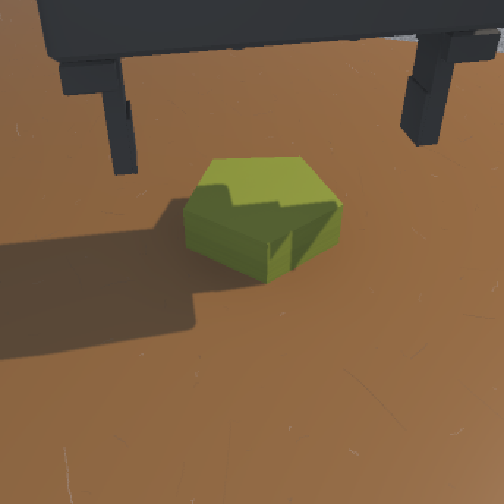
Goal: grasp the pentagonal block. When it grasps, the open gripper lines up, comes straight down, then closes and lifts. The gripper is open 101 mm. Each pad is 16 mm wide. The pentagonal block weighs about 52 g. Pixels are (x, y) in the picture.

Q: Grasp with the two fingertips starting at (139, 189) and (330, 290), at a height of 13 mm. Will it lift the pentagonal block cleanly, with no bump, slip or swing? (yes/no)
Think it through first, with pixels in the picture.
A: Way in: clear.
The fingers overlap it by 7 mm from their tips.
Width at the pads: 47 mm
Once gripped, the pads press on it about 20° from head-on.
Weight: about 52 g
Center of mass: (260, 211), 24 mm horizontally from the middle of where it's gripped
The pads can hold that.
Answer: yes
